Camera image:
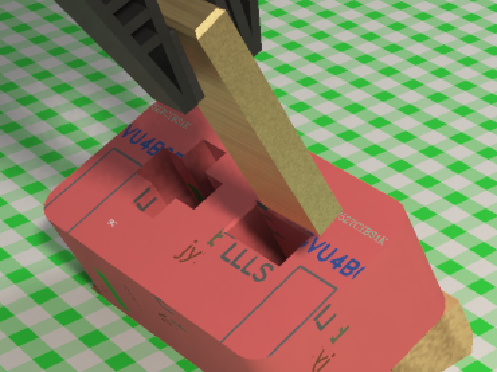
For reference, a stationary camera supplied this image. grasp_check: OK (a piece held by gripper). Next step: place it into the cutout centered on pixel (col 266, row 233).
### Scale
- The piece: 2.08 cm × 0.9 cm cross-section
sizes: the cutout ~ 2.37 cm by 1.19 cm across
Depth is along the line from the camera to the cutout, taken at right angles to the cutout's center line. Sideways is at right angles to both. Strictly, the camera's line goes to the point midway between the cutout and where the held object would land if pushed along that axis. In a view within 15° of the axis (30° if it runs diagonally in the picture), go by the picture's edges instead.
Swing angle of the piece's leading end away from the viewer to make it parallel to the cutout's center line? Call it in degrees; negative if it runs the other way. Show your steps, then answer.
If it were straight, the piece would be seen about 46° from end-on
It's seen about 41° from end-on
Its rear end leans 46 - 41 = 5° toward the viewer, so its leading end points away from the viewer
=> -5
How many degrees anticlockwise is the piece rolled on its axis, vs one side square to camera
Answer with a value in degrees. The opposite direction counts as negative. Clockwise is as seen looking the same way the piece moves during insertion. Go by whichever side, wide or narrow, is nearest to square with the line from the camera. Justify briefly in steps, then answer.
Across its leading end, its midline runs from (295, 219) to (312, 200)
Square to the camera, that would run from (292, 216) to (315, 203)
So it's rolled about 23° anticlockwise
=> 23
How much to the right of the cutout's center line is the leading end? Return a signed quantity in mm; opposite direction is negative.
11.5
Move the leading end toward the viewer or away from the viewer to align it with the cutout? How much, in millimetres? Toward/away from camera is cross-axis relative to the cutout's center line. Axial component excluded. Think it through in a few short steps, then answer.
Leading end at (304, 209), cutout at (266, 233)
Gap along the axis ≈ 26.0 mm
Pushed straight in, it lands at (336, 272)
Its miss has a component of 67.7 px toward the viewer
Scale that way ≈ 2.59 px/mm
Offset = 67.7 / 2.59 = 26.1 mm
=> 26.1 mm away
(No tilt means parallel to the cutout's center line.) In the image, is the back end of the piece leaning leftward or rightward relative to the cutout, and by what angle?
Leftward, 3°
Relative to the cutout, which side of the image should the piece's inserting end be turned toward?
Left
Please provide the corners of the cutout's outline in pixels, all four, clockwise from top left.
(225, 230), (255, 202), (309, 235), (278, 264)
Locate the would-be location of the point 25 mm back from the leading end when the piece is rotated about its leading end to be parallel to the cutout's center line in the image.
(269, 143)
